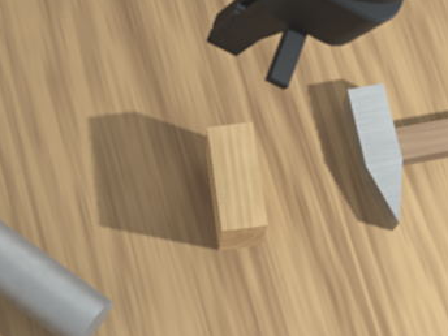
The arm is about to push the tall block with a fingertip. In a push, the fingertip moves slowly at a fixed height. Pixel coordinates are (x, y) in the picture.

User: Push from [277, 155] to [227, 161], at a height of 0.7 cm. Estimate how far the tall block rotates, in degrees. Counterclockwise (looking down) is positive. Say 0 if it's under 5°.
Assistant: 35
